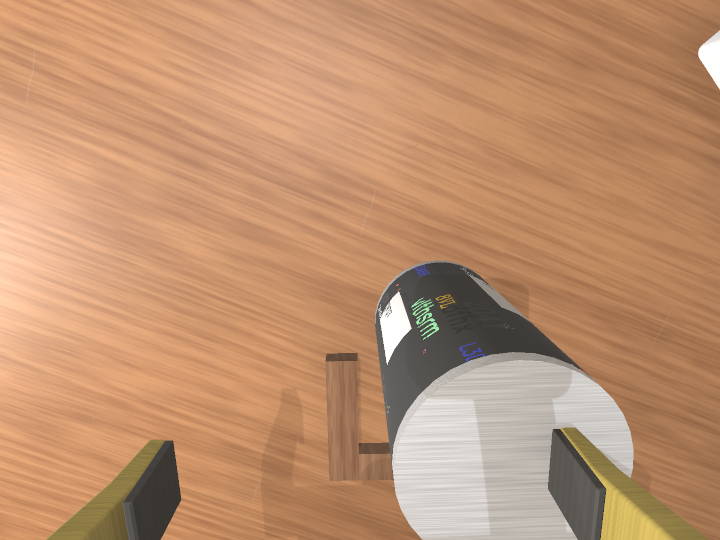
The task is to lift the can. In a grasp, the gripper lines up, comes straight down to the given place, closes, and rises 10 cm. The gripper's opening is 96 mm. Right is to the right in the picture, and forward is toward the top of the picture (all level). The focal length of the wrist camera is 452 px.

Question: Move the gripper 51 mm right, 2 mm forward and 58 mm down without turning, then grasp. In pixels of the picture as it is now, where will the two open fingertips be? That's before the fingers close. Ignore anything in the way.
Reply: (368, 363) and (618, 356)

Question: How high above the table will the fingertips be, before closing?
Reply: 69 mm

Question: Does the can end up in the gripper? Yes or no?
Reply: Yes
